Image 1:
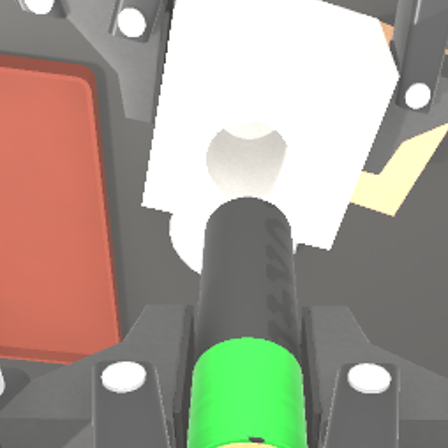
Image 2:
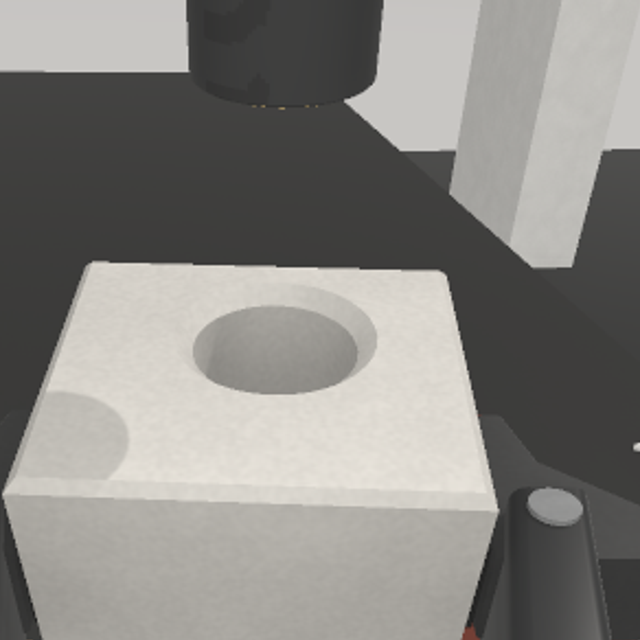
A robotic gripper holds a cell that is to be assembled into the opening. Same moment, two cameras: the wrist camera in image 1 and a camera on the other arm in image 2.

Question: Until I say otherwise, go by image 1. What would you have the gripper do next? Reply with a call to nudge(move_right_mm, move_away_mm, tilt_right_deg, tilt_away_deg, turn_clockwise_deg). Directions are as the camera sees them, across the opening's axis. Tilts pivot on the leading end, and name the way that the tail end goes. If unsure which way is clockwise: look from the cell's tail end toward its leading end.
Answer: nudge(0.0, 0.0, 0, 0, 0)
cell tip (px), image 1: [248, 234]
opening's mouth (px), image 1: [248, 166]
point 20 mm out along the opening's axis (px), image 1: [248, 225]
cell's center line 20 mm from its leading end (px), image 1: [248, 312]
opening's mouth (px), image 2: [275, 334]
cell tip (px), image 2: [282, 77]
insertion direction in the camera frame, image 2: [0.00, 0.70, 0.72]
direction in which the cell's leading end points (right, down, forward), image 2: [0.00, 0.70, 0.72]
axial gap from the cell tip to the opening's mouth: 22.7 mm
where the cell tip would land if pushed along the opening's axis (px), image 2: [275, 334]
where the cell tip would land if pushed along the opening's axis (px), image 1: [248, 166]
